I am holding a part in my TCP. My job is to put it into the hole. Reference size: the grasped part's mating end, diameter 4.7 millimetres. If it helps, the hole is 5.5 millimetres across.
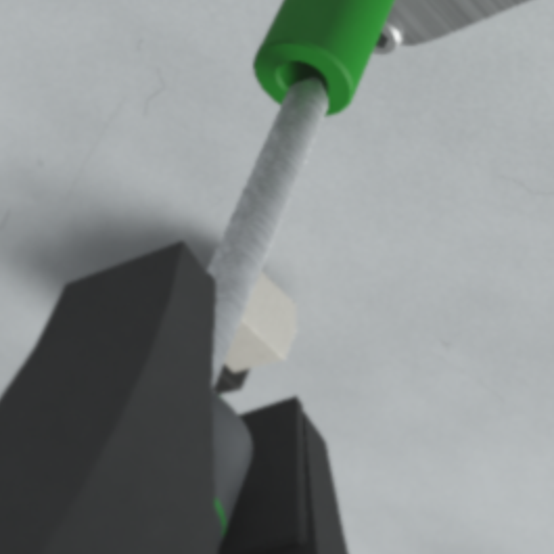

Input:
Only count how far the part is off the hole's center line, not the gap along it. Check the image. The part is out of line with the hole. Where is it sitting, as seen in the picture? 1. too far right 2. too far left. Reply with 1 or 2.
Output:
1

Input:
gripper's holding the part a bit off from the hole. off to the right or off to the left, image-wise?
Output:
to the right

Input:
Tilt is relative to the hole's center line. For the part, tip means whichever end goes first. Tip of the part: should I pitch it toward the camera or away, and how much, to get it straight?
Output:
Toward, 7°

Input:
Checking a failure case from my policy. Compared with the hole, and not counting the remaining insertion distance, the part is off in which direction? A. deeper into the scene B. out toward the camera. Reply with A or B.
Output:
B

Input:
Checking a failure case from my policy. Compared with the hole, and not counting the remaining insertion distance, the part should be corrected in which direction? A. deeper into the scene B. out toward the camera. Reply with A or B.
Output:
A
